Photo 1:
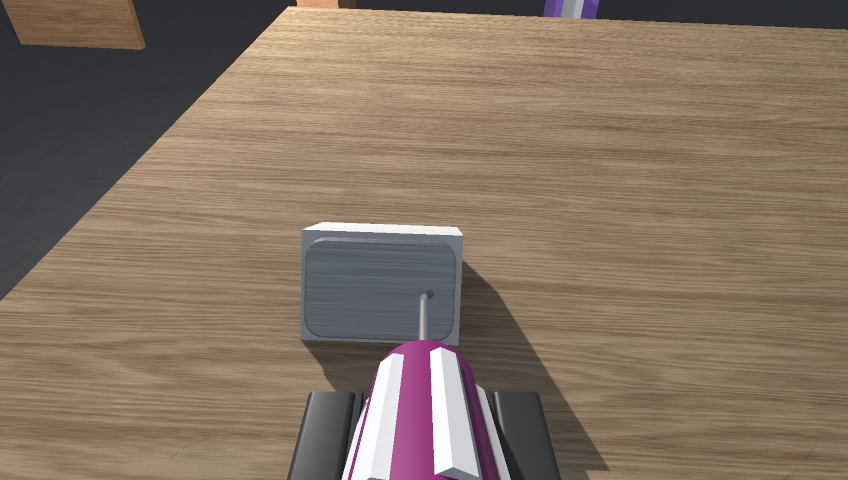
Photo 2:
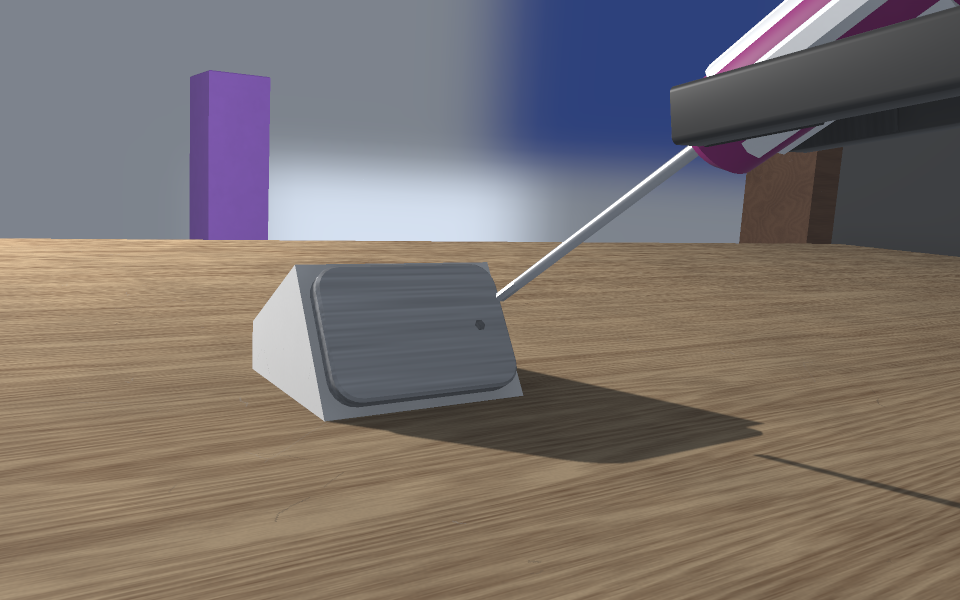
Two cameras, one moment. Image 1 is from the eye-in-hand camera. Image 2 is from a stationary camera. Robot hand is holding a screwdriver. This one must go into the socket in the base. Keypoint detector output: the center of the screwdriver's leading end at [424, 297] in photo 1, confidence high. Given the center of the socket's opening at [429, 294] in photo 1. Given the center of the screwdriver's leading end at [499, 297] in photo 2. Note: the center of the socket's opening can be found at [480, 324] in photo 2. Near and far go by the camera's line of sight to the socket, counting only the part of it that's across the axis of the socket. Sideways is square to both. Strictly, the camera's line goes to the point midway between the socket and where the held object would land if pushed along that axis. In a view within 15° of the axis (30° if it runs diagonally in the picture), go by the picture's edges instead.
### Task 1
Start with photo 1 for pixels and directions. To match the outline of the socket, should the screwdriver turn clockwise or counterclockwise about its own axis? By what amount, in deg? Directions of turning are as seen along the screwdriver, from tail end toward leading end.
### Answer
Hard to tell from this view: somewhere between 17° clockwise and 11° counterclockwise. I'd look again from closer, or from another side.
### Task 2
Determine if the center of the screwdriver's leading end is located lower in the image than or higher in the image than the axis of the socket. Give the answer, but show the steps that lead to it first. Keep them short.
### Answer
Leading end at [424, 297], socket at [429, 294]
Gap along the axis ≈ 16.1 mm
Pushed straight in, it lands at [424, 288]
Its miss has a component of 5.7 px toward the top of the picture
Scale that way ≈ 2.48 px/mm
Offset = 5.7 / 2.48 = 2.3 mm
Answer: Higher
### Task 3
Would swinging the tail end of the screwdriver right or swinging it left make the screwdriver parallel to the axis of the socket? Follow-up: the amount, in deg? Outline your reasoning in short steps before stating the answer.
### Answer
Leading end at [424, 297]
50 mm back along its center line: [424, 337]
If it were straight, that would be at [423, 337]
The difference has a component of 0.8 px right
At about 3.72 px/mm, that's 0.8 / 3.72 = 0.2 mm
Its tail end leans asin(0.2 / 50) = 0° that way
Answer: 0°
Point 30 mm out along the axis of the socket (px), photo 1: [430, 312]
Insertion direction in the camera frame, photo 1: [0.00, -0.11, 0.99]
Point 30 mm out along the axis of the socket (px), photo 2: [534, 284]
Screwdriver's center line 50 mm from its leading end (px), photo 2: [608, 214]
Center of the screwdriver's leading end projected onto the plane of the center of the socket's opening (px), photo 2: [472, 318]
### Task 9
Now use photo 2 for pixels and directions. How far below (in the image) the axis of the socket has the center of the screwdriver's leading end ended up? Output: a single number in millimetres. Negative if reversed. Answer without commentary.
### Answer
-3.0
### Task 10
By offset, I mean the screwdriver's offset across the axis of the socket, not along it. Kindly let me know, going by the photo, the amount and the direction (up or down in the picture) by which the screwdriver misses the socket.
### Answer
Up, 3.0 mm
